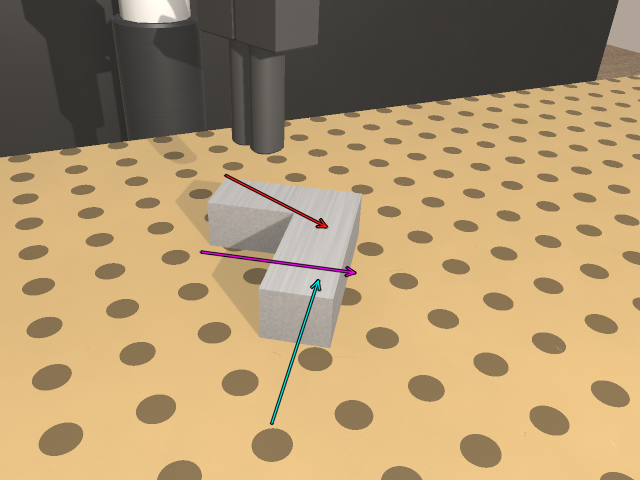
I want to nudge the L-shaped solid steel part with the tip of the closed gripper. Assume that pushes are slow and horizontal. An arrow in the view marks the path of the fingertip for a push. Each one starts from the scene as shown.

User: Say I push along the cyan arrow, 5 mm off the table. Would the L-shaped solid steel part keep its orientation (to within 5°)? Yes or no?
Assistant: No

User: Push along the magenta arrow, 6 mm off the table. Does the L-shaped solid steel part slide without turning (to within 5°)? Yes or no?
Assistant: No

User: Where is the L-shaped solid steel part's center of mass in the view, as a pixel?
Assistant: (296, 243)
